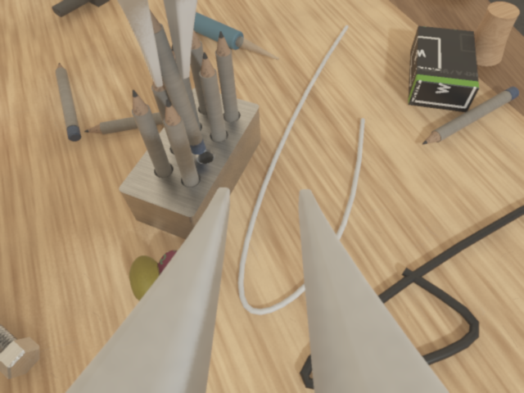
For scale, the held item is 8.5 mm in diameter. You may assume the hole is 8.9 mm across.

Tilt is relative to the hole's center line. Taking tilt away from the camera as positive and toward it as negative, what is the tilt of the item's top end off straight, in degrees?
+2.1°

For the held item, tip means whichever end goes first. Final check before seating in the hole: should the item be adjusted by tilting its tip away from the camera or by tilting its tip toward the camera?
It should be adjusted by tilting its tip 2.1° away from the camera.

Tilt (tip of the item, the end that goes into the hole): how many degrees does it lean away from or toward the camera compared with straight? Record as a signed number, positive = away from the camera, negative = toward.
-2.1°

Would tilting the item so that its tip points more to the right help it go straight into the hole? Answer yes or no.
no

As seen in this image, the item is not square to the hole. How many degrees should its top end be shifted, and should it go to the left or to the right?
4.7 degrees, to the right

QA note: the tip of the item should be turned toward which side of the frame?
Left

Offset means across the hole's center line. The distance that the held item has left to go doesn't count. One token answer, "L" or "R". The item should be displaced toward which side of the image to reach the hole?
R

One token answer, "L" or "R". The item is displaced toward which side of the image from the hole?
L

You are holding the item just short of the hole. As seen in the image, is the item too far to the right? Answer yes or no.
No

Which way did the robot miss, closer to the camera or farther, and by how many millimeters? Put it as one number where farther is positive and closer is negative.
+1.4 mm

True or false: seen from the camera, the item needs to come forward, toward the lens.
True

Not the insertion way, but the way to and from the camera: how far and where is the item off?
1.4 mm too far from the camera
